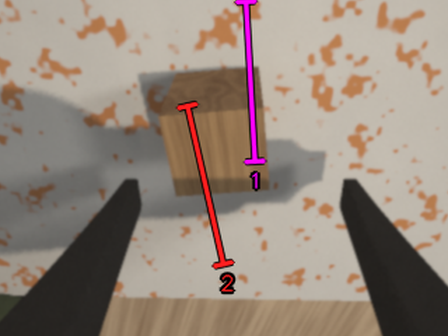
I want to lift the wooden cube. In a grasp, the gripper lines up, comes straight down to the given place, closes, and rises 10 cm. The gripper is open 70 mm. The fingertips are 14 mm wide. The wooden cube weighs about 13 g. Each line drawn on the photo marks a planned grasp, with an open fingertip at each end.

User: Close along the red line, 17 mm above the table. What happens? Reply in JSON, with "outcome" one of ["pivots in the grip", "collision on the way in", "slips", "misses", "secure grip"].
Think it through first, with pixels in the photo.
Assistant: Open fingertips: (187, 106) and (223, 264)
Way in: a finger hits the wooden cube at (159, 119).
Answer: {"outcome": "collision on the way in"}
